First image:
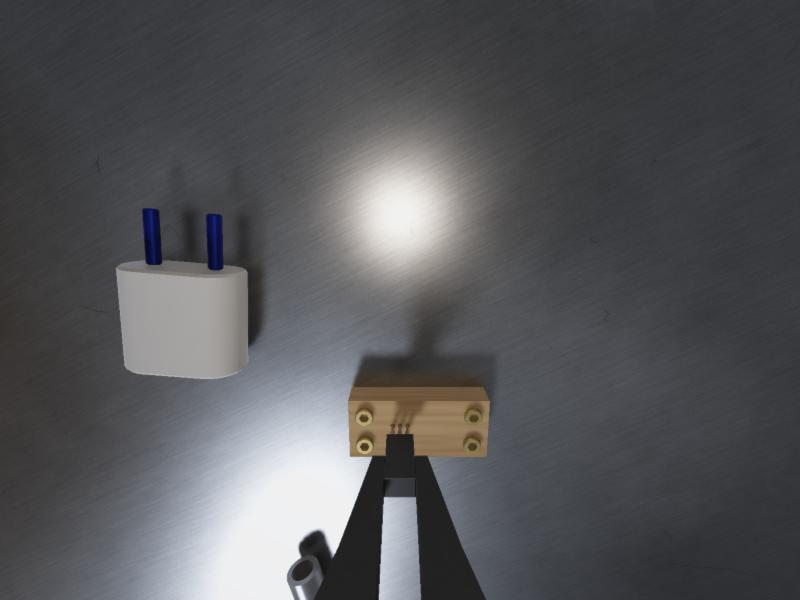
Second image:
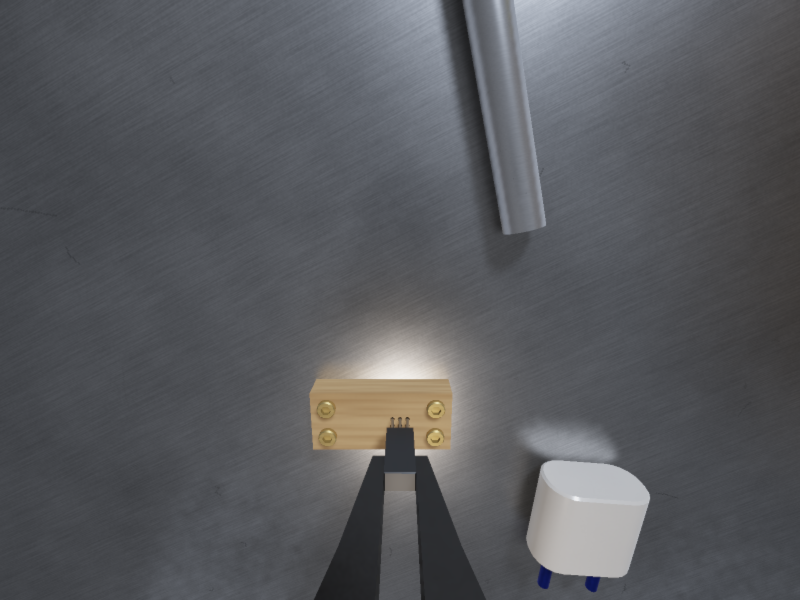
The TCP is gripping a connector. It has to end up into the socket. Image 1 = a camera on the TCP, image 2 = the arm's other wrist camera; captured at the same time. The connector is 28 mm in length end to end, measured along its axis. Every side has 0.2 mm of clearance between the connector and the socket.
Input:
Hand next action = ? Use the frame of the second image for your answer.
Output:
It's lined up and straight, so slide it straight in.
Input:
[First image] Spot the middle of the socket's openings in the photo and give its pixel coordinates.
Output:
(400, 429)
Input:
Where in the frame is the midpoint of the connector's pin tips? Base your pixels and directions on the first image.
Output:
(399, 429)
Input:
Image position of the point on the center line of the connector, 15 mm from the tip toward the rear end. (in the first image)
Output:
(399, 457)
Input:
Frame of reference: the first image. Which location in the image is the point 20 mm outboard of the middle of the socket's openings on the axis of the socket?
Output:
(400, 468)
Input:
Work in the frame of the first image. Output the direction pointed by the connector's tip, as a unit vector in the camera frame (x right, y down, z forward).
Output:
[0.00, -0.22, 0.97]
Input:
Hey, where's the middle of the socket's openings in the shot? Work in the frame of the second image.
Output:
(399, 422)
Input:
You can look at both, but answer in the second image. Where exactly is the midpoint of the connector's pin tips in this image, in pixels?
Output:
(400, 422)
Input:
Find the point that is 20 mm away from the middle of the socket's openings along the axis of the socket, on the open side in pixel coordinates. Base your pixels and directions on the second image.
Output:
(399, 462)
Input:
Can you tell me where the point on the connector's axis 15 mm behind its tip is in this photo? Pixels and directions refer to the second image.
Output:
(400, 451)
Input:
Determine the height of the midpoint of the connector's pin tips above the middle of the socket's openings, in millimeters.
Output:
0.2
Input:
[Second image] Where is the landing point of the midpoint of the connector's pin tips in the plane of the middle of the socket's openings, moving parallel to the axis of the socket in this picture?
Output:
(400, 422)
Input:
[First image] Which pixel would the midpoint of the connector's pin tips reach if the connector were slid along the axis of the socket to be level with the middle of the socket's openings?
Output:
(399, 429)
